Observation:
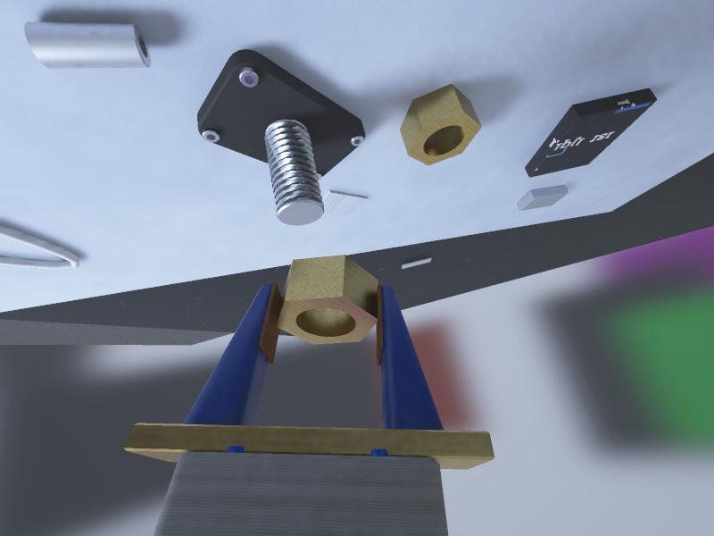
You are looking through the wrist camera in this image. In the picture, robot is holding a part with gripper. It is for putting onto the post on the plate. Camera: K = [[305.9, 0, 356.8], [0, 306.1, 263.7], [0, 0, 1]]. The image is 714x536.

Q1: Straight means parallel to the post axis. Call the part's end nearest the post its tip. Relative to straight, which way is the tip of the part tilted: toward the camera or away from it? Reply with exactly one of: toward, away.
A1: away

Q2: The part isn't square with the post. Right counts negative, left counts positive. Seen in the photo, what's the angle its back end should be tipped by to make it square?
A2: -14°

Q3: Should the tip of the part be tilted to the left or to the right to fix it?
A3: The tip should be tilted to the left.

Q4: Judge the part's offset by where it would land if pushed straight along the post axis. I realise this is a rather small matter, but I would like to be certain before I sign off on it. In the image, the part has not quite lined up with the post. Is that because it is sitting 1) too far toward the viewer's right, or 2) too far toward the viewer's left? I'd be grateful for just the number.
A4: 1

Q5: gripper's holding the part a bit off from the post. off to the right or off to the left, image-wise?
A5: to the right

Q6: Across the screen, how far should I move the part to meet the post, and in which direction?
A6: 6.1 mm to the left
